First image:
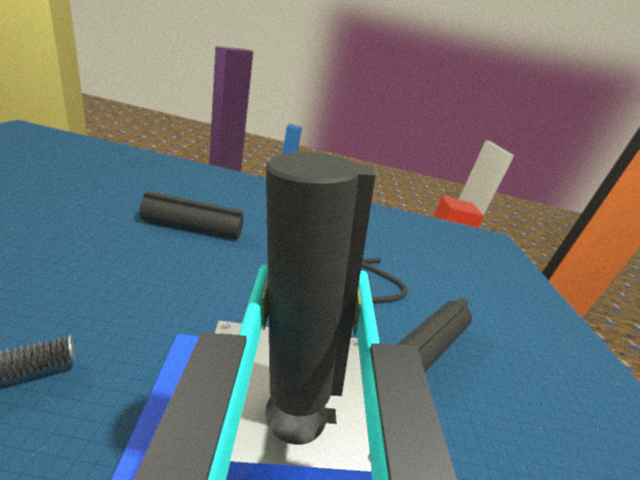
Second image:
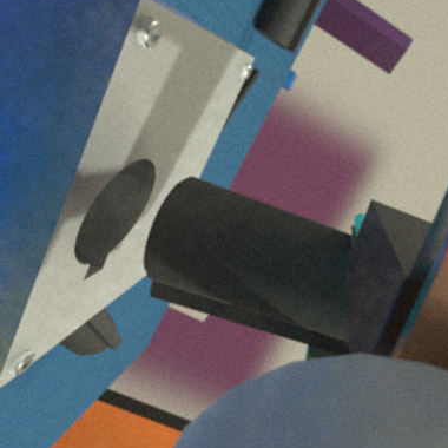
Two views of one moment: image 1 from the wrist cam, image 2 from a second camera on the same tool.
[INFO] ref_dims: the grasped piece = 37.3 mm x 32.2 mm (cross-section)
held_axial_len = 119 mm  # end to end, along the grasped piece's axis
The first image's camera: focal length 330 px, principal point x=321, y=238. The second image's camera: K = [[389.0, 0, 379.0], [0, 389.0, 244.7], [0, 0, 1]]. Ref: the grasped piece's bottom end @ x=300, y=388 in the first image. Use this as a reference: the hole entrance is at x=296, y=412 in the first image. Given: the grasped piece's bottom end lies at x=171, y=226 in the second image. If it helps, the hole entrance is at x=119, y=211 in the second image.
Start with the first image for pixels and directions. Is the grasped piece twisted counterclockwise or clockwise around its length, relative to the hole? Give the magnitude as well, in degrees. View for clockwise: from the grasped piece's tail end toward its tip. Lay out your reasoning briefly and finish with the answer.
Across its tip, its midline runs from x=267, y=386 to x=334, y=390
Matched to the hole, that would run from x=266, y=387 to x=334, y=388
So it's rolled about 3° clockwise
Answer: clockwise, 3 degrees
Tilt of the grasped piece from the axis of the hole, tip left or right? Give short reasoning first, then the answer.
Tip at x=300, y=388
50 mm back along its center line: x=304, y=315
If it were straight, that would be at x=321, y=317
The difference has a component of 16.5 px left
At about 2.24 px/mm, that's 16.5 / 2.24 = 7.4 mm
Its tail end leans asin(7.4 / 50) = 9° that way, so its tip points right
Answer: right
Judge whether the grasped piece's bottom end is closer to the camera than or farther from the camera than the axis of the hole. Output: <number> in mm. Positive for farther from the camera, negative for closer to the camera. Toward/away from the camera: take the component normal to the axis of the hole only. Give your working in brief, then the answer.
The first image: tip at x=300, y=388, hole at x=296, y=412
The second image: tip at x=171, y=226, hole at x=119, y=211
Let g be the gap along the axis, d the offset away from the first image's camera, and s the offset to the right in the first image
s ≈ -1.4 mm
In the first image it looks 11.3 mm out along the axis: 0.55 g + 0.84 d + 0.01 s = 11.3
In the second image it looks 13.0 mm out along the axis: 0.94 g + 0.32 d + 0.07 s = 13.0
Solving: g = 12.0 mm, d = 5.6 mm
Answer: 5.6
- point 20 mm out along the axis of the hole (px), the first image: x=303, y=388
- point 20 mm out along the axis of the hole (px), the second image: x=189, y=246
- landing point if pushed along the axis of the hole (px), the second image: x=130, y=206
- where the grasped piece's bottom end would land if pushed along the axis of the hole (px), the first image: x=296, y=402
